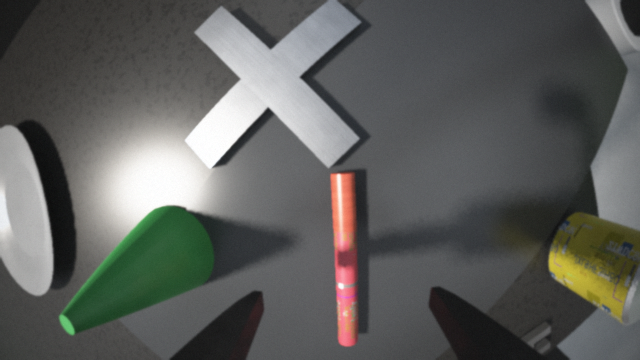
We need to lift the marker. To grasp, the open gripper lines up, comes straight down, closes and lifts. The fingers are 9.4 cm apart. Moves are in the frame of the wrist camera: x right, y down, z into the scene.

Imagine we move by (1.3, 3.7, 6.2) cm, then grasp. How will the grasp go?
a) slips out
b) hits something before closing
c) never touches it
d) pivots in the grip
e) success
e

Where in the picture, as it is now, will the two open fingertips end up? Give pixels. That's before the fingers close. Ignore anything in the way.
(296, 309) and (412, 305)

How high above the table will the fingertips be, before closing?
0.6 cm

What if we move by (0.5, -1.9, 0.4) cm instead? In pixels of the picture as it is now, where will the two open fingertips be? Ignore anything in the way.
(272, 266) and (438, 262)

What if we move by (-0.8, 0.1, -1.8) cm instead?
(241, 314) and (426, 312)
